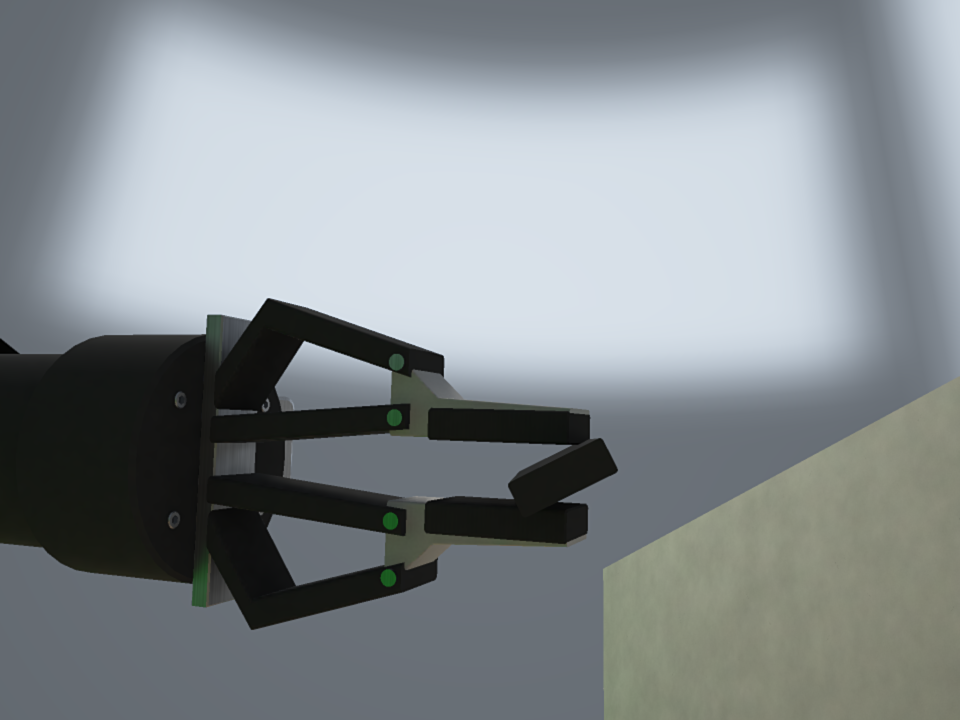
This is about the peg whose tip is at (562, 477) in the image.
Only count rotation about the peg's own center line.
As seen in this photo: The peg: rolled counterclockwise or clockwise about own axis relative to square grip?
counterclockwise

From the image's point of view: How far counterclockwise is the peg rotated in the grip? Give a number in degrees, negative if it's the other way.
28.0

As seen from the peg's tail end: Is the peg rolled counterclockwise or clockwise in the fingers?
clockwise
